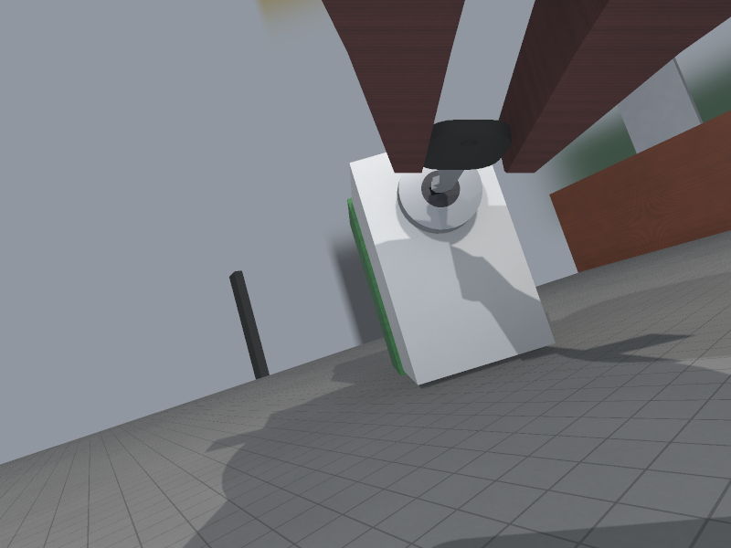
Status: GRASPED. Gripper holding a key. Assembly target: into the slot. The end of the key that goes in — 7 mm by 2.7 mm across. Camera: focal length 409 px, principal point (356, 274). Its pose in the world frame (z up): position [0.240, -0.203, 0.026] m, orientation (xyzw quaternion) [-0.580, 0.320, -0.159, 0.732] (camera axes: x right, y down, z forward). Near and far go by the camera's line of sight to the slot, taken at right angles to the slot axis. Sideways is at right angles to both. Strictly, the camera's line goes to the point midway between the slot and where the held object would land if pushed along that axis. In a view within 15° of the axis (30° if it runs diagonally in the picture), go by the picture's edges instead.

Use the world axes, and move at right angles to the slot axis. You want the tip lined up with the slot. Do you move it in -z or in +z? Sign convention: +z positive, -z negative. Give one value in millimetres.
0.2

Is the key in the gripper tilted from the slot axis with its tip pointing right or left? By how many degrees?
0°

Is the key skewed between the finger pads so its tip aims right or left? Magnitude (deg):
0°

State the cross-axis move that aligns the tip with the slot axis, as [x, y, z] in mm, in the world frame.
[0.7, -0.6, 0.2]

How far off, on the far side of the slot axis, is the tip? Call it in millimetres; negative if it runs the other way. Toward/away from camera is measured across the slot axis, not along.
-0.8

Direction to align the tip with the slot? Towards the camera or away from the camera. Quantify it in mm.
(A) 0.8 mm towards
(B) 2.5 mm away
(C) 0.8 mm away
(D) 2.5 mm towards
C

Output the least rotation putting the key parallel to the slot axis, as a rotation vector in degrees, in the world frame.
[0, 0, 0]

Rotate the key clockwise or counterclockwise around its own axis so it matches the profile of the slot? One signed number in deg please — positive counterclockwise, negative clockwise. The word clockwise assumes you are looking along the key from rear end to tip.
17

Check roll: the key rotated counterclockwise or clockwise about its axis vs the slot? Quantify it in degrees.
Clockwise, 17°
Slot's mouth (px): (440, 188)
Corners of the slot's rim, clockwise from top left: (429, 187), (449, 181), (452, 189), (431, 195)
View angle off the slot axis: 22°
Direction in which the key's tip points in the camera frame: [0.01, 0.13, 0.99]
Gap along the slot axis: 1.3 mm
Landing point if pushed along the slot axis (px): (438, 190)
